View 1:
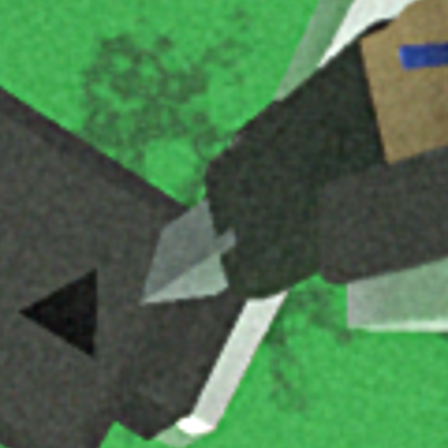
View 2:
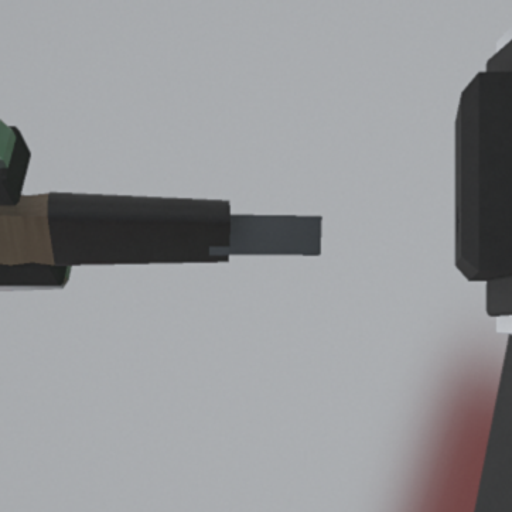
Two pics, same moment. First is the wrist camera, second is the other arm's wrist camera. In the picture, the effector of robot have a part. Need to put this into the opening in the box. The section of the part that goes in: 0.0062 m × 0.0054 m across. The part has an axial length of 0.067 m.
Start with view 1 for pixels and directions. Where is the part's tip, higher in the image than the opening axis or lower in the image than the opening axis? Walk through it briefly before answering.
Tip at [171, 277], opening at [70, 313]
Gap along the axis ≈ 21.2 mm
Pushed straight in, it lands at [103, 295]
Its miss has a component of 18.4 px toward the top of the picture
Scale that way ≈ 12.13 px/mm
Offset = 18.4 / 12.13 = 1.5 mm
So: Higher

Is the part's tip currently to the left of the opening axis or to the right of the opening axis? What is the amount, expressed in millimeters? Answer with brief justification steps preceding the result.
Tip at [171, 277], opening at [70, 313]
Gap along the axis ≈ 21.2 mm
Pushed straight in, it lands at [103, 295]
Its miss has a component of 33.6 px to the right
Scale that way ≈ 11.82 px/mm
Offset = 33.6 / 11.82 = 2.8 mm
So: Right, 2.8 mm

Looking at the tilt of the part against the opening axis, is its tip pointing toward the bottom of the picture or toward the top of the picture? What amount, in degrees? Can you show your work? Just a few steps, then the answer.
Tip at [171, 277]
30 mm back along its center line: [347, 156]
If it were straight, that would be at [295, 243]
The difference has a component of 89.3 px toward the top of the picture
At about 15.69 px/mm, that's 89.3 / 15.69 = 5.7 mm
Its back end leans asin(5.7 / 30) = 11° that way, so its tip points toward the bottom of the picture
So: Down, 11°

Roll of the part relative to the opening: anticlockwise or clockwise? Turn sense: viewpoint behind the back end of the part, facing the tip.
Anticlockwise
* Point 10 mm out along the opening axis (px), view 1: [98, 305]
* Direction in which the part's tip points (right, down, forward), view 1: [-0.37, 0.20, 0.91]
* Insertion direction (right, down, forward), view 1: [-0.26, 0.01, 0.97]
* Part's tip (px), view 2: [319, 233]
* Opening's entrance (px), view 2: [457, 224]
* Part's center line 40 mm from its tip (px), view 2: [44, 229]
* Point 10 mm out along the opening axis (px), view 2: [393, 224]
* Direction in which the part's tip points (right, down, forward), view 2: [0.98, -0.01, 0.22]
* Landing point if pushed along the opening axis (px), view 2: [458, 232]
